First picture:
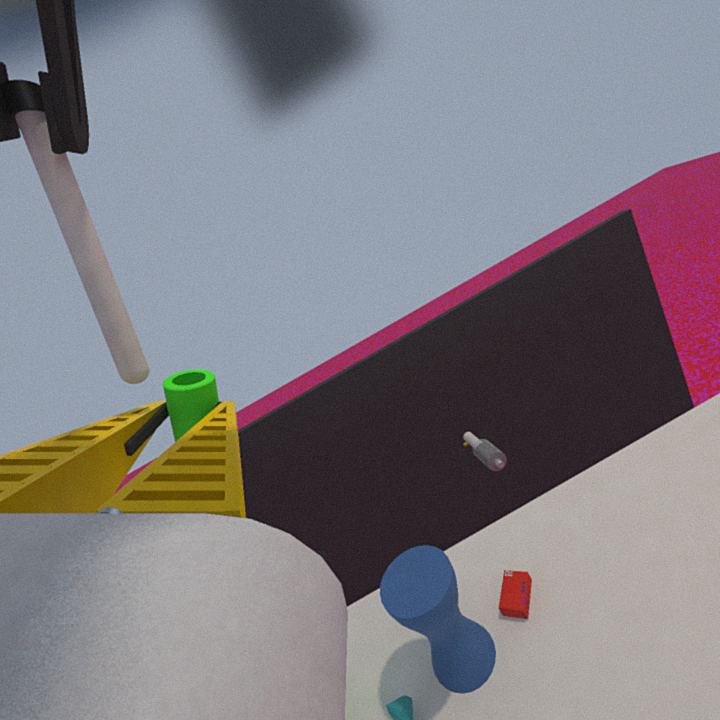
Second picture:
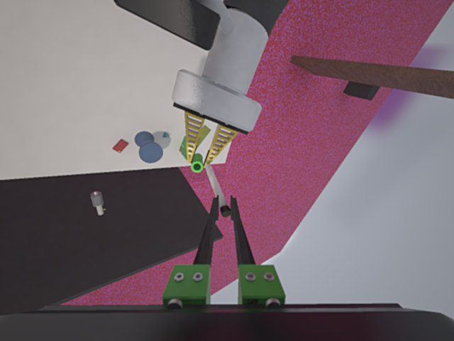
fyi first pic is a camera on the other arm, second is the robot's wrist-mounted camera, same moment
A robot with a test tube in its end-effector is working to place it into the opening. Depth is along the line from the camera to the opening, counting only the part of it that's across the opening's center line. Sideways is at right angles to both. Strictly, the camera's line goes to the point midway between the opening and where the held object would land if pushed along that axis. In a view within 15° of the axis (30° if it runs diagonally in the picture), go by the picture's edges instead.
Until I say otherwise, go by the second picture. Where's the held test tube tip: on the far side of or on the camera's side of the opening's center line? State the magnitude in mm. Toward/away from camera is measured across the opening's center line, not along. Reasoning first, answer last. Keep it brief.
The second picture: tip at [207, 165], opening at [197, 167]
The first picture: tip at [139, 383], opening at [189, 378]
Let g be the gap along the axis, d the offset away from the second picture's camera, and s the offset to the right in the second picture
s ≈ 15.0 mm
In the second picture it looks -3.6 mm out along the axis: 0.35 g + 0.93 d - 0.08 s = -3.6
In the first picture it looks 1.3 mm out along the axis: 0.92 g + 0.38 d + 0.05 s = 1.3
Solving: g = 2.0 mm, d = -3.3 mm
Final answer: 3.3 mm to the camera's side
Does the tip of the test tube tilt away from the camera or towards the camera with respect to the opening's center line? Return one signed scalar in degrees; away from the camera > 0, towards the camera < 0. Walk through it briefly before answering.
Tip at [207, 165]
50 mm back along its center line: [216, 188]
If it were straight, that would be at [208, 179]
The difference has a component of 9.4 px away from the camera
At about 0.75 px/mm, that's 9.4 / 0.75 = 12.5 mm
Its rear end leans asin(12.5 / 50) = 14° that way, so its tip points towards the camera
Final answer: -14
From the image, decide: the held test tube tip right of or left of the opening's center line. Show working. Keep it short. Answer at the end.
Tip at [207, 165], opening at [197, 167]
Gap along the axis ≈ 2.1 mm
Pushed straight in, it lands at [207, 164]
Its miss has a component of 10.4 px right
Scale that way ≈ 0.69 px/mm
Offset = 10.4 / 0.69 = 15.1 mm
Final answer: Right
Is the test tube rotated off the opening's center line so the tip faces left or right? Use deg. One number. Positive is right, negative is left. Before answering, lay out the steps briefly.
Tip at [207, 165]
50 mm back along its center line: [216, 188]
If it were straight, that would be at [208, 179]
The difference has a component of 7.7 px right
At about 0.84 px/mm, that's 7.7 / 0.84 = 9.2 mm
Its rear end leans asin(9.2 / 50) = 11° that way, so its tip points left
Final answer: -11
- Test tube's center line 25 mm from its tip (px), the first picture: [110, 310]
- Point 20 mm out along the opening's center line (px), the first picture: [179, 324]
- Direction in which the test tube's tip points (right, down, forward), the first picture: [0.26, 0.95, 0.19]
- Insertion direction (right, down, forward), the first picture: [0.00, 0.93, 0.38]
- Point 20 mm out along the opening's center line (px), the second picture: [196, 172]
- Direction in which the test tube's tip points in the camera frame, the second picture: [-0.31, -0.58, 0.75]
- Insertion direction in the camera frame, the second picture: [-0.15, -0.37, 0.92]
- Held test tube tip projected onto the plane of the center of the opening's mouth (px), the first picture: [140, 388]
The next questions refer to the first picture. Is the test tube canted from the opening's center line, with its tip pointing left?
No
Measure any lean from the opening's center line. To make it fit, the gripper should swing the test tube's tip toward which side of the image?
Left
